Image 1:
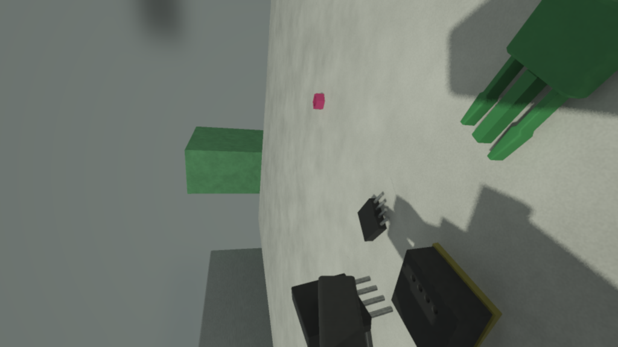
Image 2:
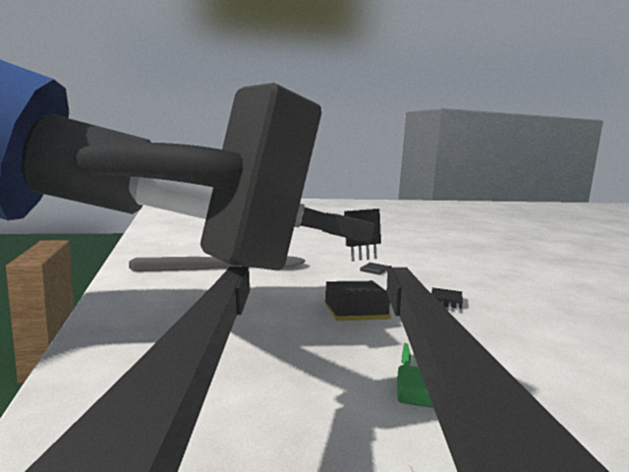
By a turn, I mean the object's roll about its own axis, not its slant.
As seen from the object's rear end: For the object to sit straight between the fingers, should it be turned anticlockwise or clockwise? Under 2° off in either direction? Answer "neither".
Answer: clockwise
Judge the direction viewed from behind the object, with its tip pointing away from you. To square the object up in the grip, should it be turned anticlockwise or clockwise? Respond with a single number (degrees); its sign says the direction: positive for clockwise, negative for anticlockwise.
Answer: 7
